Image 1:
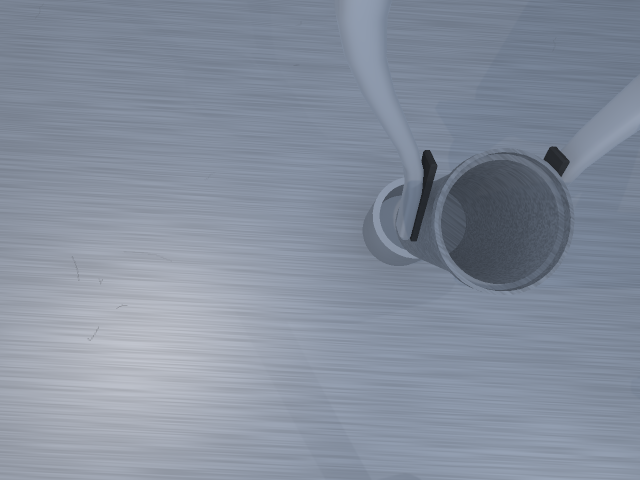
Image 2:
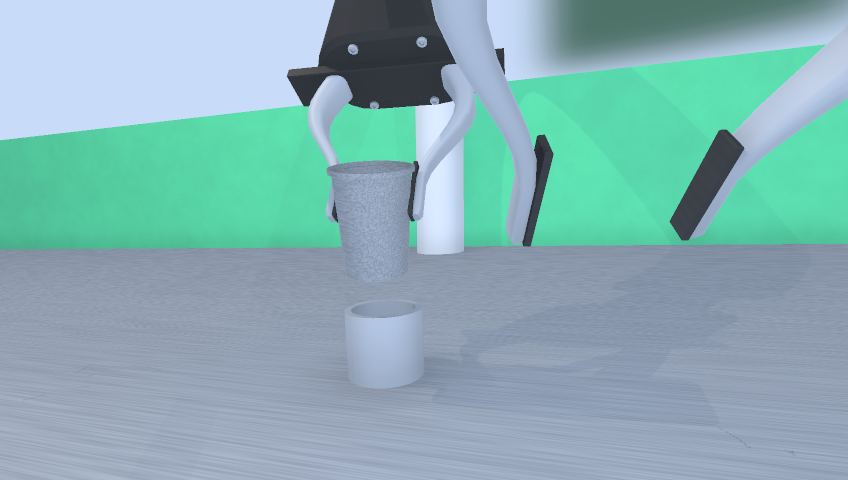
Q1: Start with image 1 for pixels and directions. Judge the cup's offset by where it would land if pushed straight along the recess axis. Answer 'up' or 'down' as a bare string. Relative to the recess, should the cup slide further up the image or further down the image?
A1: up

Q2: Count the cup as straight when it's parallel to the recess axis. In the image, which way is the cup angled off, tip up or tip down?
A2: Tip up

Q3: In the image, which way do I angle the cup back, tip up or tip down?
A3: Tip down

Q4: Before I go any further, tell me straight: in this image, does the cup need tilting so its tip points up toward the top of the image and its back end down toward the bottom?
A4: No

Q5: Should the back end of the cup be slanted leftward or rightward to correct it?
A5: It should be slanted leftward.
